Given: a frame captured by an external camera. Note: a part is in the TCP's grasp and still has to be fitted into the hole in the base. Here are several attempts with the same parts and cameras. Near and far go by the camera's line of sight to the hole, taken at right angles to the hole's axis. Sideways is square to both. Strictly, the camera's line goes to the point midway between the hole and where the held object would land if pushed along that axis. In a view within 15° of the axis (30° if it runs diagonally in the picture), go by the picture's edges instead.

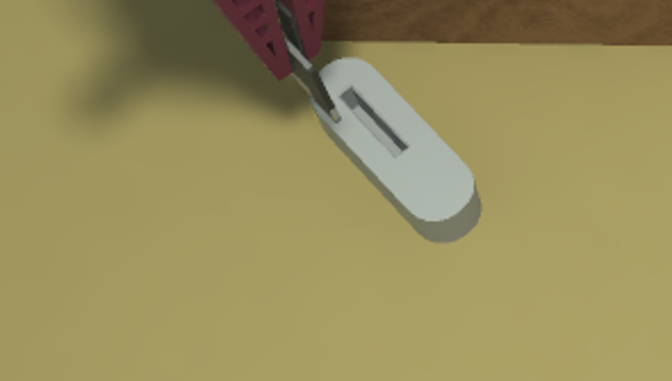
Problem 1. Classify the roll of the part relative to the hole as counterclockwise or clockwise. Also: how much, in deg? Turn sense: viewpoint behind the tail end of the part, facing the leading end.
0°

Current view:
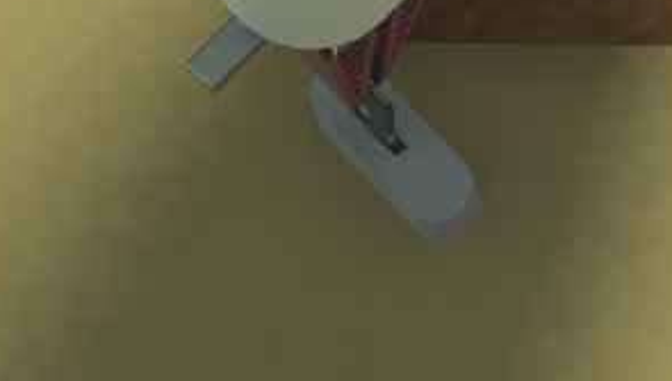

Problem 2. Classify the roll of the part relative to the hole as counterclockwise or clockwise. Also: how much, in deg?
clockwise, 4°

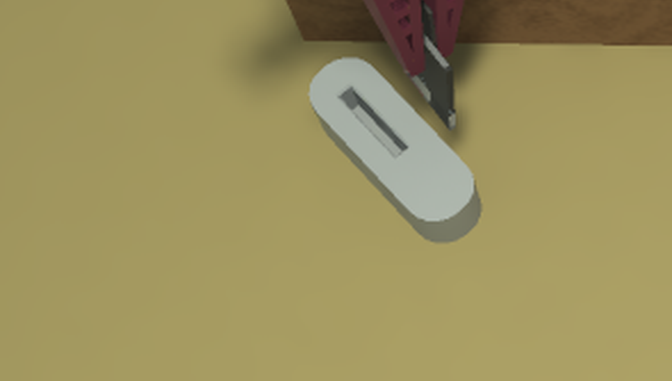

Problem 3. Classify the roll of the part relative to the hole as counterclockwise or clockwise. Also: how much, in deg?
clockwise, 5°

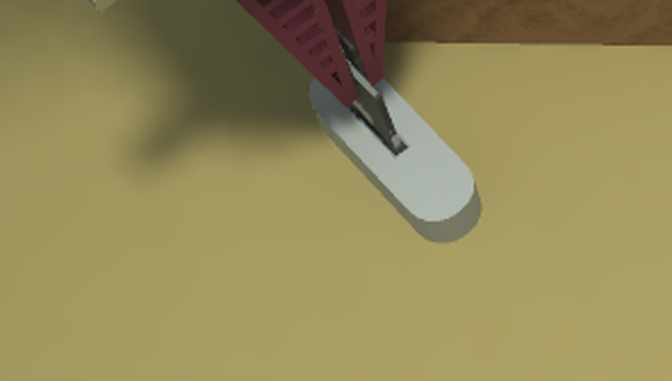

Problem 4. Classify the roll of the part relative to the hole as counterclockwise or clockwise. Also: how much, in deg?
0°

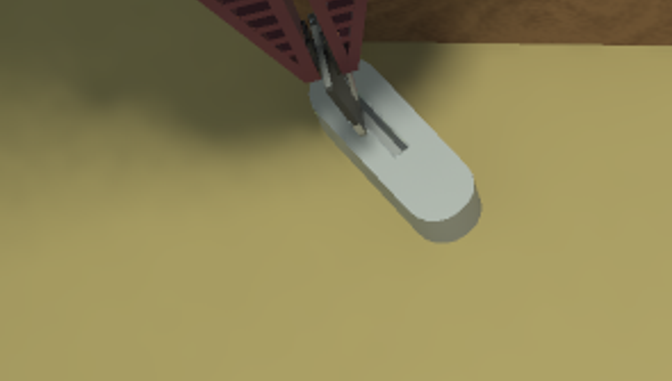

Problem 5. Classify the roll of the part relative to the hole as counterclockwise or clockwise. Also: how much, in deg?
clockwise, 26°

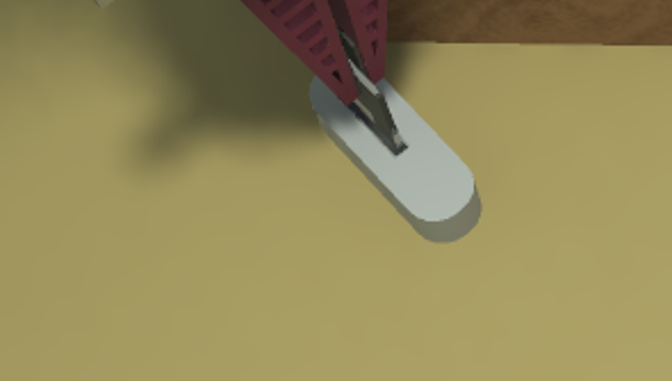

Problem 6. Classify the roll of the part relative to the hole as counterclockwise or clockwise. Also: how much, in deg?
0°

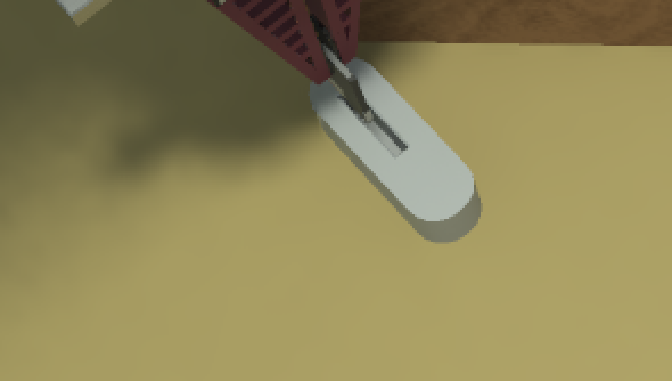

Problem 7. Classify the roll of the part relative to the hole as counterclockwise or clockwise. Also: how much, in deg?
0°

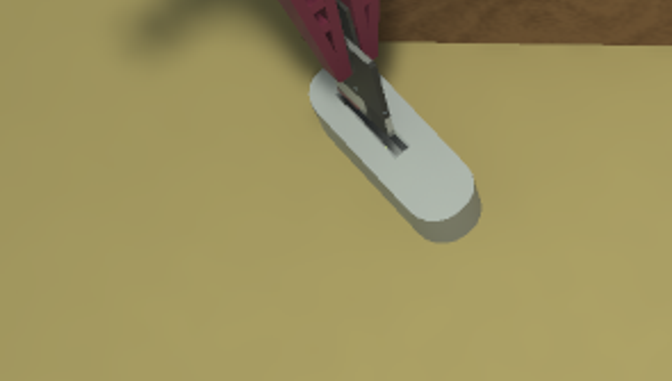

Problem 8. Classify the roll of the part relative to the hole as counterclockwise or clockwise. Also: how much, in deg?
counterclockwise, 2°
